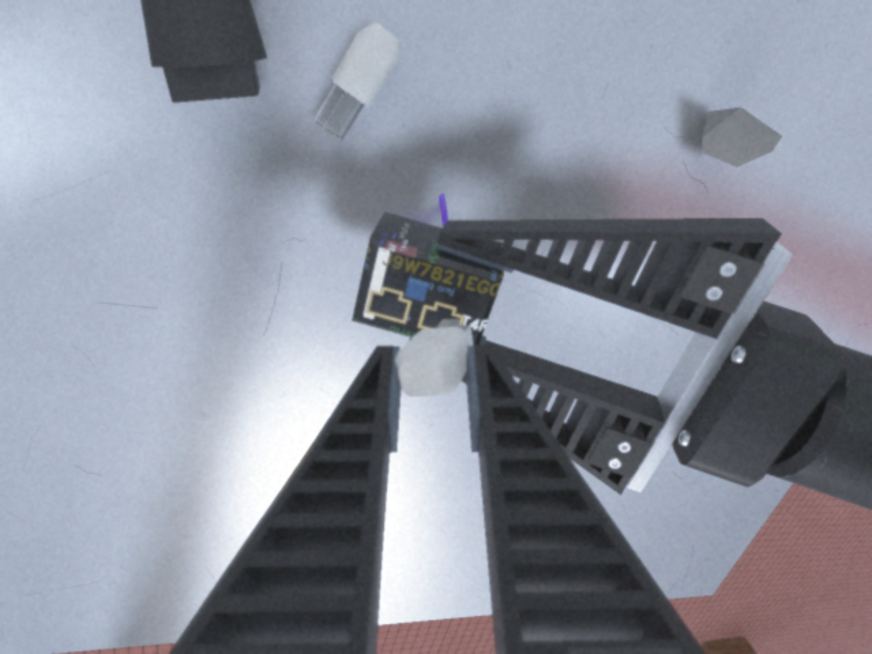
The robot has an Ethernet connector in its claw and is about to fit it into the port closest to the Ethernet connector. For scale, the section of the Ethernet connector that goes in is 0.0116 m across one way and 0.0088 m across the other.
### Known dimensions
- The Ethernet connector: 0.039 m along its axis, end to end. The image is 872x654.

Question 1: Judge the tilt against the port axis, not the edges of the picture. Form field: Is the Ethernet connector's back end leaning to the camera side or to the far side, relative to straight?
The back end leans 13° to the camera side.
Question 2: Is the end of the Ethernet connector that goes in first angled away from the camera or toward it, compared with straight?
away
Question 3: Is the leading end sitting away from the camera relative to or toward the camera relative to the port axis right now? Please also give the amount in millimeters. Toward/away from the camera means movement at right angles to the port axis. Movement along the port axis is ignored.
2 mm toward
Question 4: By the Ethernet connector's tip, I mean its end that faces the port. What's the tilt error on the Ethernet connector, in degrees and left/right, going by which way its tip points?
10° right
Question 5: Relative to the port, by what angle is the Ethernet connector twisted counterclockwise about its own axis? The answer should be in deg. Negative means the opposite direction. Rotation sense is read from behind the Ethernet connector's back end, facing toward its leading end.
25
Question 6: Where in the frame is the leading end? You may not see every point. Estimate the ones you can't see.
[453, 336]
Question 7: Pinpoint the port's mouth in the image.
[440, 321]
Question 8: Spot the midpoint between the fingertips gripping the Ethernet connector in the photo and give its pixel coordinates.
[433, 362]
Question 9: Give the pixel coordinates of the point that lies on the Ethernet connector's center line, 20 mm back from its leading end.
[438, 355]
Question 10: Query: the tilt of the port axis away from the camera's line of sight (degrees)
28
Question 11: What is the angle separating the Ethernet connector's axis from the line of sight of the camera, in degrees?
19
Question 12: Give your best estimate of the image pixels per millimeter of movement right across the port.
3.0
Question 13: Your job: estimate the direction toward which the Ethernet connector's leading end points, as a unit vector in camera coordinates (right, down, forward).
[0.23, -0.24, 0.94]
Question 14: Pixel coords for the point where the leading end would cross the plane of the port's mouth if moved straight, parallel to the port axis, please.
[455, 317]
